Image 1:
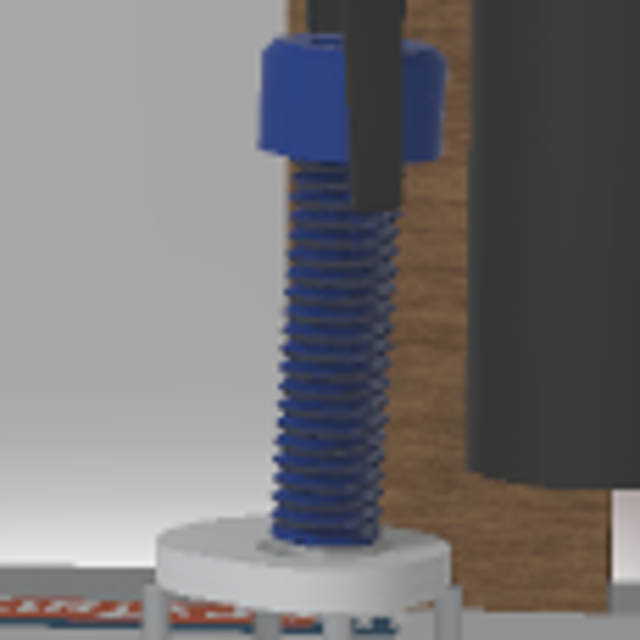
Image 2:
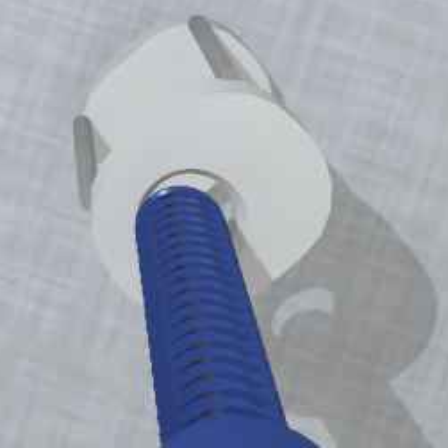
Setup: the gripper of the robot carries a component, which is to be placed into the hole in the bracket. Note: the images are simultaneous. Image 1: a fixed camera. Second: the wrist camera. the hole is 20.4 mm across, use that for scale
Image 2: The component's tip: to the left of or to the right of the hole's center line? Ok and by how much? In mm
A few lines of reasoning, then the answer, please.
Tip at [180, 227], hole at [192, 224]
Gap along the axis ≈ 2.1 mm
Pushed straight in, it lands at [179, 221]
Its miss has a component of 11.6 px to the left
Scale that way ≈ 4.63 px/mm
Offset = 11.6 / 4.63 = 2.5 mm
Answer: Left, 2.5 mm

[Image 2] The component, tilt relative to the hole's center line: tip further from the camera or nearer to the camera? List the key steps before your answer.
Tip at [180, 227]
50 mm back along its center line: [222, 424]
If it were straight, that would be at [234, 409]
The difference has a component of 12.1 px further from the camera
At about 6.41 px/mm, that's 12.1 / 6.41 = 1.9 mm
Its tail end leans asin(1.9 / 50) = 2° that way, so its tip points nearer to the camera
Answer: Nearer

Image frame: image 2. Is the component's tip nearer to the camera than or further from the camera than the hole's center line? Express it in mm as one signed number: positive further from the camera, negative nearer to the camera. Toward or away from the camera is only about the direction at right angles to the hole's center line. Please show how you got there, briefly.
Image 2: tip at [180, 227], hole at [192, 224]
Image 1: tip at [324, 536], hole at [325, 545]
Let g be the gap along the axis, d the offset away from image 2's camera, and s the offset to the right in image 2
s ≈ -2.5 mm
In image 2 it looks -0.1 mm out along the axis: 0.51 g + 0.86 d + 0.01 s = -0.1
In image 1 it looks 1.5 mm out along the axis: 0.98 g + 0.08 d + 0.17 s = 1.5
Solving: g = 2.1 mm, d = -1.3 mm
Answer: -1.3

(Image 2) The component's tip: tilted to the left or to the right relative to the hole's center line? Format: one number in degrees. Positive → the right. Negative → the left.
3
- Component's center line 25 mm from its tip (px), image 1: [333, 394]
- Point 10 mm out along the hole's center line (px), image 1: [326, 489]
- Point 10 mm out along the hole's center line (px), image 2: [200, 252]
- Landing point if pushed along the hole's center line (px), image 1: [324, 548]

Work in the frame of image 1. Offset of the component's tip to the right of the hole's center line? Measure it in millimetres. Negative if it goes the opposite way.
-0.2
